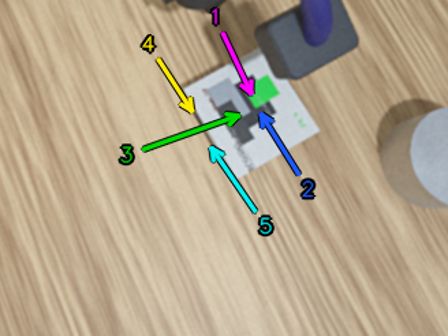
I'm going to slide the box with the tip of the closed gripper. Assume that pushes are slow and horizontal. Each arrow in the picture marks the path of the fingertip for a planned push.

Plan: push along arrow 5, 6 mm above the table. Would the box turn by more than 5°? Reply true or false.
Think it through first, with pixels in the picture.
The push goes from [255, 210] to [211, 148].
In the picture, it goes mostly up.
The center of mass is at [248, 112].
The push's line passes left of the center of mass.
Pushing up, left of the center of mass, turns it clockwise.
Answer: true
